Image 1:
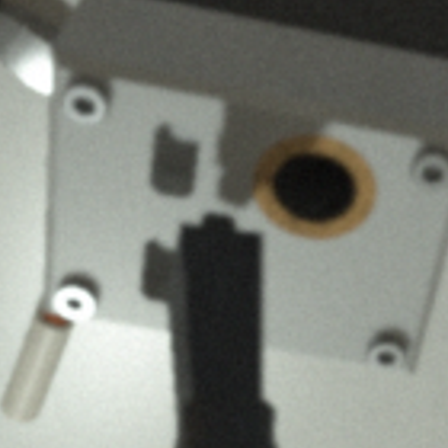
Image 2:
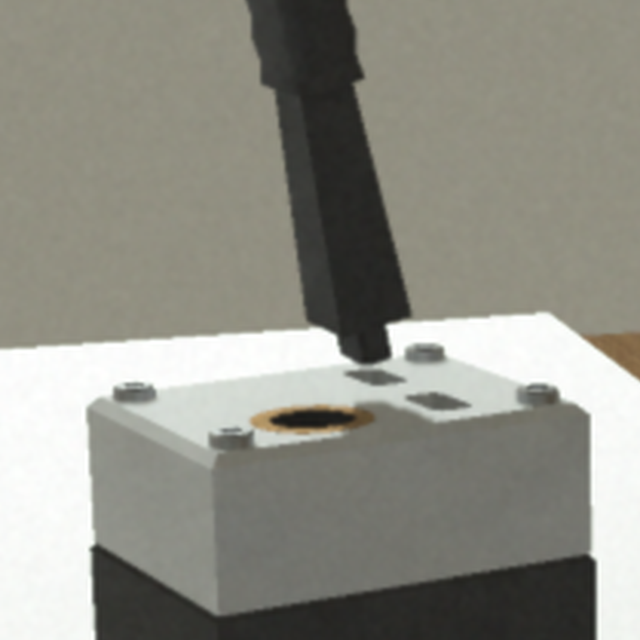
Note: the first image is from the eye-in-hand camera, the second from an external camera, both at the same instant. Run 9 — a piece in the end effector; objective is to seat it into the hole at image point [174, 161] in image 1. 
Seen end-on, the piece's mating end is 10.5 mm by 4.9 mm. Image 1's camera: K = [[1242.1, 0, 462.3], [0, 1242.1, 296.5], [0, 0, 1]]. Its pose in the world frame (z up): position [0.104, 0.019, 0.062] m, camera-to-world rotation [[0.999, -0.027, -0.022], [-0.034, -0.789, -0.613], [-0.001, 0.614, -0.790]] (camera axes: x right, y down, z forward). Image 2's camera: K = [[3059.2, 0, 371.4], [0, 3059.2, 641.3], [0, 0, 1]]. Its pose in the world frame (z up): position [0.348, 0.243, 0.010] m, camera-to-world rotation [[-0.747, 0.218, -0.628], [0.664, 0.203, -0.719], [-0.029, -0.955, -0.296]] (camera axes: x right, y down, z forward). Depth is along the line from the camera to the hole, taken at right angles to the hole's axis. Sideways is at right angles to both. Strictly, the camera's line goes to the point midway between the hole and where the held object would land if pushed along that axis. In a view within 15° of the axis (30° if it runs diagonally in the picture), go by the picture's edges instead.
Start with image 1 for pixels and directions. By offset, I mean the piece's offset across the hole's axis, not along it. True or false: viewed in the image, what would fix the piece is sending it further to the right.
False
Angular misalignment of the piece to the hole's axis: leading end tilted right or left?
left
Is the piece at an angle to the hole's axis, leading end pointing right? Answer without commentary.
no
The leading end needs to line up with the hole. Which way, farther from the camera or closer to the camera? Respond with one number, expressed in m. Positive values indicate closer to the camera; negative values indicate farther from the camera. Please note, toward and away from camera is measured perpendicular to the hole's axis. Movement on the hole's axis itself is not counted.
0.0067
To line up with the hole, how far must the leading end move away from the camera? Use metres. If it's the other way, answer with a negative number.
-0.0067
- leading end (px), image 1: (213, 241)
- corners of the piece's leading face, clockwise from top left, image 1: (202, 210), (236, 214), (224, 270), (191, 266)
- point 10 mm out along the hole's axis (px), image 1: (160, 201)
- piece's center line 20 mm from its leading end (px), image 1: (216, 333)
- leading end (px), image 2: (366, 356)
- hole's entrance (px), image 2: (437, 401)
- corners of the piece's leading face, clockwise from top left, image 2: (338, 353), (367, 344), (395, 358), (365, 367)
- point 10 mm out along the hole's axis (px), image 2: (435, 332)
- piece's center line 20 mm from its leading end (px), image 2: (340, 221)
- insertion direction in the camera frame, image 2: [0.03, 0.95, 0.30]
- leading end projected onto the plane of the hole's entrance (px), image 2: (367, 397)
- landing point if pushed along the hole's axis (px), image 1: (220, 216)
